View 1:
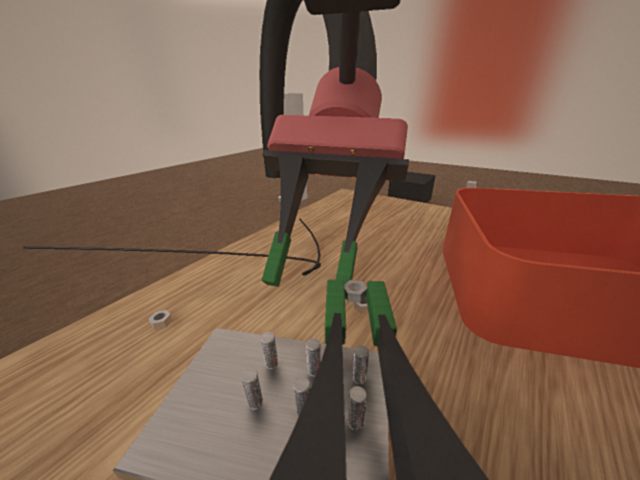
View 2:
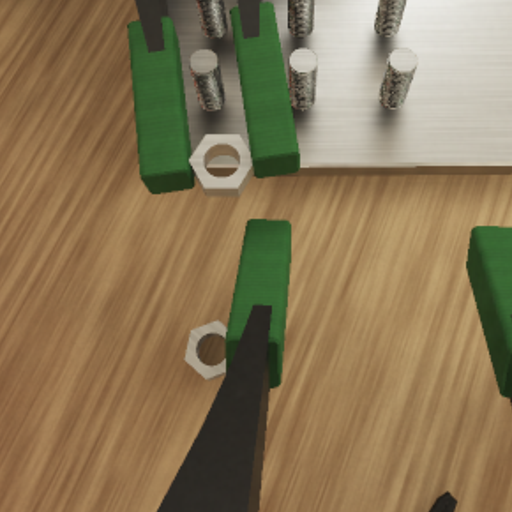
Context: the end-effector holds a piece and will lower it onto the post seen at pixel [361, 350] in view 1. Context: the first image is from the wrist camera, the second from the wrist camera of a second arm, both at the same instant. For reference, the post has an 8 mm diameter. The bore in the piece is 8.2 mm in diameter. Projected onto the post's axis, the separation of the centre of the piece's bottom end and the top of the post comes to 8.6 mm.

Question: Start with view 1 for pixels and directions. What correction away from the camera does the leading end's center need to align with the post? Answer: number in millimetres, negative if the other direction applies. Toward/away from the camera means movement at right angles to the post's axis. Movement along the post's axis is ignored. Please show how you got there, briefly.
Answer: View 1: leading end at [354, 295], post at [361, 350]
View 2: leading end at [223, 171], post at [203, 61]
Let g be the gap along the axis, d the offset away from view 1's camera, and s the offset to the right in view 1
s ≈ -5.8 mm
In view 1 it looks 31.4 mm out along the axis: 0.65 g + 0.76 d + 0.02 s = 31.4
In view 2 it looks -25.7 mm out along the axis: 0.5 g - 0.85 d + 0.17 s = -25.7
Solving: g = 8.6 mm, d = 34.1 mm
=> -34.1
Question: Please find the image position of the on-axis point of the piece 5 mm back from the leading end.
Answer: [355, 289]
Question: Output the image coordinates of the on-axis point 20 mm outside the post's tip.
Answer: [363, 322]
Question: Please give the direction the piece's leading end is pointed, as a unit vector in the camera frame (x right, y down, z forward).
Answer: [0.05, 0.87, 0.49]
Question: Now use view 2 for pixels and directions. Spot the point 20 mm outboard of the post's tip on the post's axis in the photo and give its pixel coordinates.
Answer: [193, 19]
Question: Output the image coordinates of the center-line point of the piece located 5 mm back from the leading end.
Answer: [222, 163]
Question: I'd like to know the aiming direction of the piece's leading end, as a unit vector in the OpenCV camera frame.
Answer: [-0.03, 0.40, 0.92]
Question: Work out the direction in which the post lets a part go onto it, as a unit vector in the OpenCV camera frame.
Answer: [0.00, 0.39, 0.92]
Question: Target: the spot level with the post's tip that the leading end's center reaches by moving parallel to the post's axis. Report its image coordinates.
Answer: [226, 183]
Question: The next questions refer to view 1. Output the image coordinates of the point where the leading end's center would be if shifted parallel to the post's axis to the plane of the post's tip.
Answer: [354, 306]
